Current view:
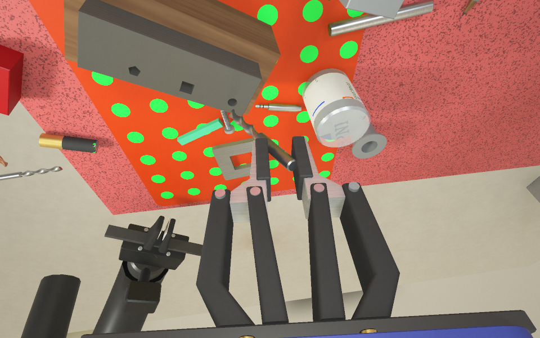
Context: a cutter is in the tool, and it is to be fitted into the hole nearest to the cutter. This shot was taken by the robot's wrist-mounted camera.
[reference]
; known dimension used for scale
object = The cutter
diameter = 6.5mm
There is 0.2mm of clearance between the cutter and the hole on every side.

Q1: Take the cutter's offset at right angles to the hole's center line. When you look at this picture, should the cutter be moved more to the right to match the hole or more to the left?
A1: right

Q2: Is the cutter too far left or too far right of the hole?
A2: left

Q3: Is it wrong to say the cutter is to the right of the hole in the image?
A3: Yes

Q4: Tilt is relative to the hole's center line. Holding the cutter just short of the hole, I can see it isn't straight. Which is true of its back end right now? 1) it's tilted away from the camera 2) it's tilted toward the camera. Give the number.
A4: 2

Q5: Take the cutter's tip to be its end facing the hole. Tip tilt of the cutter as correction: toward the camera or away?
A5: As correction, the tip should be tilted 18° toward the camera.

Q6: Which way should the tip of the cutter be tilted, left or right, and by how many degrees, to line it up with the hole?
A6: Right, 19 degrees

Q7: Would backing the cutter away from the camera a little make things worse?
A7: Yes

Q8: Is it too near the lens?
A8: No

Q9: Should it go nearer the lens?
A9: Yes
